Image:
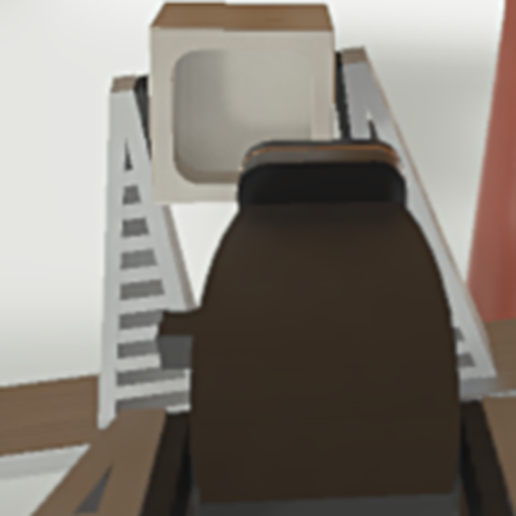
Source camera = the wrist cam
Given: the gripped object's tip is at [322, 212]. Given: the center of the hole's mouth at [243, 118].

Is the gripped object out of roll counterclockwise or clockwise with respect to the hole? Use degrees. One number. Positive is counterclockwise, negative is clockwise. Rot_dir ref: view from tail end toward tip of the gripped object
+2
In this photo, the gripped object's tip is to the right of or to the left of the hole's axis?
Right
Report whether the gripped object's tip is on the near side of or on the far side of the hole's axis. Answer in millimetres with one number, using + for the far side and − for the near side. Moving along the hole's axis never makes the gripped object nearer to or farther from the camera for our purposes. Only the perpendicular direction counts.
+4.7
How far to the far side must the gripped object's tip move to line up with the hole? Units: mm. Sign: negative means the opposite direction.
-4.7
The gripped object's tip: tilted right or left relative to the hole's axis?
Right
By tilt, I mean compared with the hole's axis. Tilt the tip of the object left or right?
Left
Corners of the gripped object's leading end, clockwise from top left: [244, 142], [398, 139], [397, 280], [249, 284]
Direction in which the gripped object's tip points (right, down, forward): [-0.08, -0.27, 0.96]
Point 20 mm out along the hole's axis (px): [238, 160]
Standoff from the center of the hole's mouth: 27.0 mm
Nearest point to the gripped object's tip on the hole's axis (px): [236, 177]
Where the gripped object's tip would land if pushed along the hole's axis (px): [315, 148]
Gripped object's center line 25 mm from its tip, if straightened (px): [332, 297]
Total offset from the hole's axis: 11.4 mm
